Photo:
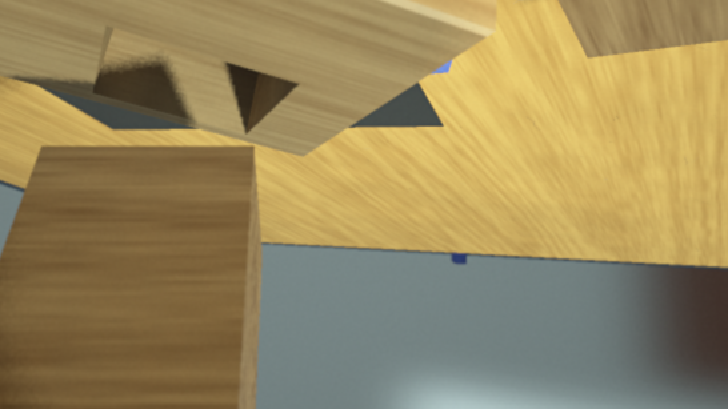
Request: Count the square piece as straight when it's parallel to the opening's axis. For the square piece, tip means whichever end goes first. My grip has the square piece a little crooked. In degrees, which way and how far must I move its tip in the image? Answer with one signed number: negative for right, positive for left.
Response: -3.3°

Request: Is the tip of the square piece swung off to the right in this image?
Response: No.

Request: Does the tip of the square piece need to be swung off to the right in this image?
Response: Yes.

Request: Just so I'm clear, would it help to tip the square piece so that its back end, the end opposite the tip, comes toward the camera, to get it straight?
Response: No

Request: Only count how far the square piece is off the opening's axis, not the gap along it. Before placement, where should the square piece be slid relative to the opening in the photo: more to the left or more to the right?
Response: It should be slid more to the left.

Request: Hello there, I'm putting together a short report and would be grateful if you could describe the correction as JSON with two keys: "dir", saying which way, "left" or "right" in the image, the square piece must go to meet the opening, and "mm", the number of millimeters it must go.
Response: {"dir": "left", "mm": 1}

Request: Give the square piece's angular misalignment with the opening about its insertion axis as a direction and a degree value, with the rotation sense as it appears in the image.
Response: anticlockwise 22.2 deg

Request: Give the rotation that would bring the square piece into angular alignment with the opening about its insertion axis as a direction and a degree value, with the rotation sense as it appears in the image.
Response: clockwise 22.2 deg
